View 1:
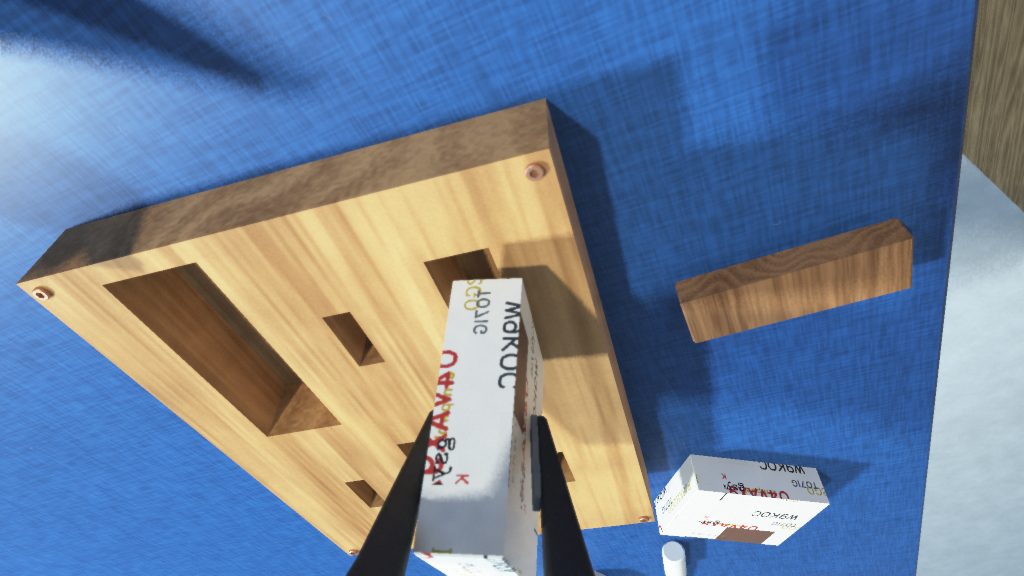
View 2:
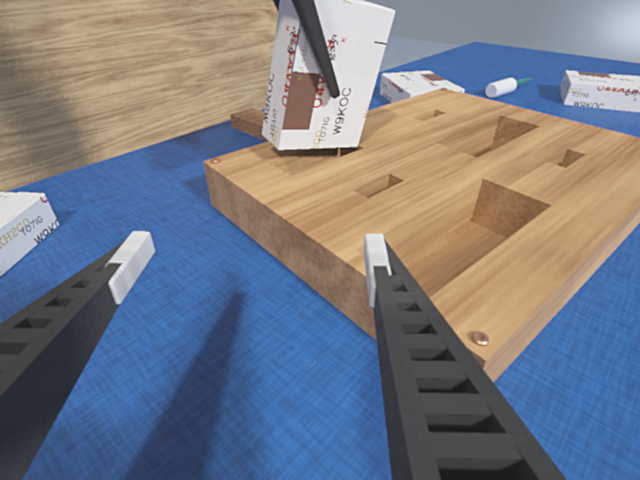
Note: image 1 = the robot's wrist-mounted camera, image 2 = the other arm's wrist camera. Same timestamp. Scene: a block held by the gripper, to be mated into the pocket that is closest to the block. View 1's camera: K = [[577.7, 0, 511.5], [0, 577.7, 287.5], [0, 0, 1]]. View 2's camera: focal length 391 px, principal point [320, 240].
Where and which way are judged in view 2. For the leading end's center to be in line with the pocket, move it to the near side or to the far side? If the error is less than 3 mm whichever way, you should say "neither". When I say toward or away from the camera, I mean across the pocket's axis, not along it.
near side

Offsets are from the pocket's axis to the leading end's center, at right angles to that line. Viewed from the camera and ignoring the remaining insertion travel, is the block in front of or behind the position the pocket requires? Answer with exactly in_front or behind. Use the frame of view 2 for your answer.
behind

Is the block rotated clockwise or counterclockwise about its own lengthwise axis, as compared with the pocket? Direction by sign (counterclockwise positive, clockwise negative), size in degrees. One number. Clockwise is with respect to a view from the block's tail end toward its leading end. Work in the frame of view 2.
-8

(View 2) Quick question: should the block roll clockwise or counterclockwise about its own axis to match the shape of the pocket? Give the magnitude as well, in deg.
8° counterclockwise

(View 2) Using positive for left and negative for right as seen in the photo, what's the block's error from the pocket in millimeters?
+4.0 mm

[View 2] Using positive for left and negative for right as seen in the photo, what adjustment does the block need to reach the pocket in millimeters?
-4.0 mm

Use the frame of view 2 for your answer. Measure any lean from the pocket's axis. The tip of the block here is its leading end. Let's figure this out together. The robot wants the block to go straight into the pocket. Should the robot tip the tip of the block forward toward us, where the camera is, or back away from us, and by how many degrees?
Back away from us, 2 degrees.

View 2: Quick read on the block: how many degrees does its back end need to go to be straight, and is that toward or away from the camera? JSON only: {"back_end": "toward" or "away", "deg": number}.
{"back_end": "toward", "deg": 2}

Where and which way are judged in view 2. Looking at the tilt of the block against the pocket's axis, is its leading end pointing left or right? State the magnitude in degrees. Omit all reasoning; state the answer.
12° left

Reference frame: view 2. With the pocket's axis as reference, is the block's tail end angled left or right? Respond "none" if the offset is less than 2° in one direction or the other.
right

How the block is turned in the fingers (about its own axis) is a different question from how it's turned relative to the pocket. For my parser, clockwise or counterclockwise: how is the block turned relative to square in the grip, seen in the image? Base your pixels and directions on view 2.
counterclockwise

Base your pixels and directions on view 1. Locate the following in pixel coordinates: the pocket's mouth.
[484, 315]

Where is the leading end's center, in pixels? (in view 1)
[503, 326]

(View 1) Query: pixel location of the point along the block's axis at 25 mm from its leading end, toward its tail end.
[497, 396]

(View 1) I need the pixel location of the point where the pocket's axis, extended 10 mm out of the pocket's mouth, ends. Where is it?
[482, 337]

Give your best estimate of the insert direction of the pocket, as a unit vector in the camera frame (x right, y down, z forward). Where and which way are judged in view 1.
[0.01, -0.70, 0.72]

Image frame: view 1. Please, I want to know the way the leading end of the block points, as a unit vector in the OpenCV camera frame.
[0.07, -0.83, 0.56]

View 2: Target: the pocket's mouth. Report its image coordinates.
[318, 155]

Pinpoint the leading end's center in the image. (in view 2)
[311, 141]

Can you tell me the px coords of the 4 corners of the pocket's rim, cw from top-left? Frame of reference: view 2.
[268, 162], [340, 138], [364, 148], [291, 175]

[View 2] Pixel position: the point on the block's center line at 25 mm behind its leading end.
[320, 99]

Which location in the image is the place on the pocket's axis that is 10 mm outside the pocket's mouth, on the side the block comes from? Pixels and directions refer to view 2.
[318, 139]

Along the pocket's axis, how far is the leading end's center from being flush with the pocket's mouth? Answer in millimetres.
6.4 mm

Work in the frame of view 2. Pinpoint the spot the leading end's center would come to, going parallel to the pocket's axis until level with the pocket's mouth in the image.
[311, 151]

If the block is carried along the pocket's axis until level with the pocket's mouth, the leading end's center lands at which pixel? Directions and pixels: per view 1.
[504, 312]

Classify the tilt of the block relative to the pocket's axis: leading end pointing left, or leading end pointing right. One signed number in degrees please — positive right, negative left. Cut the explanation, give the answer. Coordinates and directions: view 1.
2

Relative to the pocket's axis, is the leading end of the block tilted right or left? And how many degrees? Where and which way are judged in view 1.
2° right
